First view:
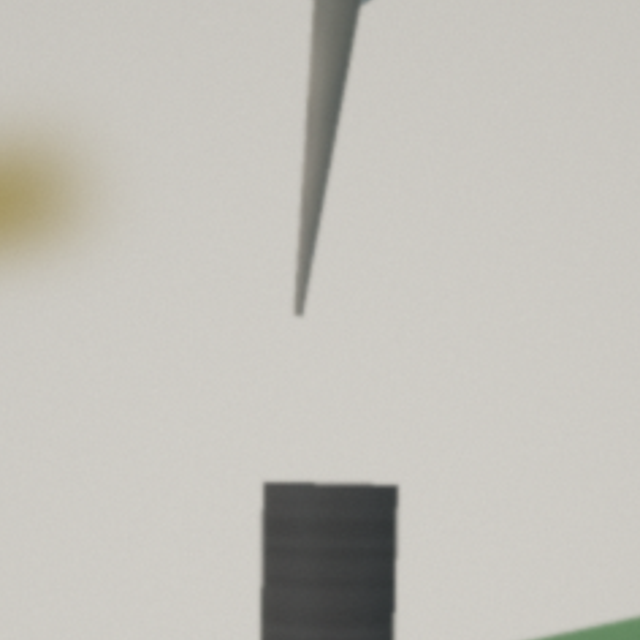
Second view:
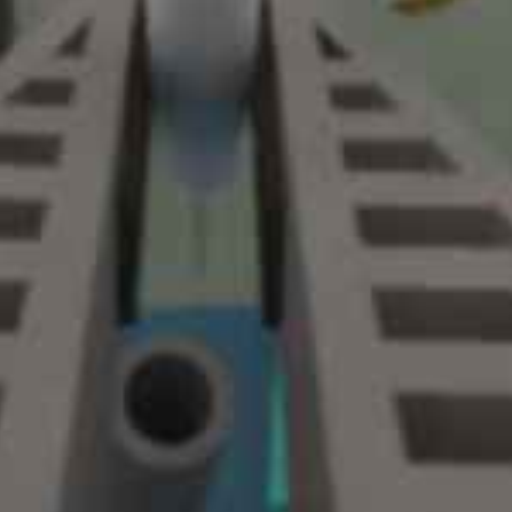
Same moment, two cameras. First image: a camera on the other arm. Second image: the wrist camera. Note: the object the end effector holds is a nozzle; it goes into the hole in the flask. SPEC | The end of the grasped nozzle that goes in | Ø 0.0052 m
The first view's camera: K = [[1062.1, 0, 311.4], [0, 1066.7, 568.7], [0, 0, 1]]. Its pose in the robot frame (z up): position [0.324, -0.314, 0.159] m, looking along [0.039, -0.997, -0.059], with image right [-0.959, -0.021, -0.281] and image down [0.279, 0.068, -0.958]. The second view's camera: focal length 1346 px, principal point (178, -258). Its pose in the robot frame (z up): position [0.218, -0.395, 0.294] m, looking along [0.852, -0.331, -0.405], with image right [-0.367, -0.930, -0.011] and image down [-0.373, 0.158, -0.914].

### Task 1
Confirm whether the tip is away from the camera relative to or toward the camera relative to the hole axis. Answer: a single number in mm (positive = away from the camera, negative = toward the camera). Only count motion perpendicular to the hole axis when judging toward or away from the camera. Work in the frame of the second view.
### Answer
5
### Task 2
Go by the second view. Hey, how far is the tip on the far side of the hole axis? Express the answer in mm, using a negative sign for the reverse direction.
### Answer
5
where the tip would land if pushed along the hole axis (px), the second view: (182, 356)
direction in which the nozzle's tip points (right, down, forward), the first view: [-0.13, 0.97, 0.23]
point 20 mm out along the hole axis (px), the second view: (186, 314)
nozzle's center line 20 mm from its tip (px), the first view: (321, 129)
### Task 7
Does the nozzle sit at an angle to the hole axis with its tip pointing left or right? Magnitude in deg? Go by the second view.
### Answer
right, 4 degrees
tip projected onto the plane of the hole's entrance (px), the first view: (294, 483)
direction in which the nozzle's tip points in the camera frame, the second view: [0.01, 0.65, 0.76]
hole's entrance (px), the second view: (168, 398)
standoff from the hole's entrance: 19 mm
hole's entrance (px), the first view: (330, 483)
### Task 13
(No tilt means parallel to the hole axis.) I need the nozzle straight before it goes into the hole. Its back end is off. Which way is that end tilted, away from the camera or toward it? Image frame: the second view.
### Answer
Toward the camera.
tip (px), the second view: (199, 276)
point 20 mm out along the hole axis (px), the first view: (334, 301)
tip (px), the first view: (298, 316)
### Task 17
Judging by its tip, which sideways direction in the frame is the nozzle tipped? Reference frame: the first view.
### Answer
Left
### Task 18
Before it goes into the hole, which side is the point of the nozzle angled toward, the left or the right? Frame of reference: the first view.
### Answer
It's angled toward the left.
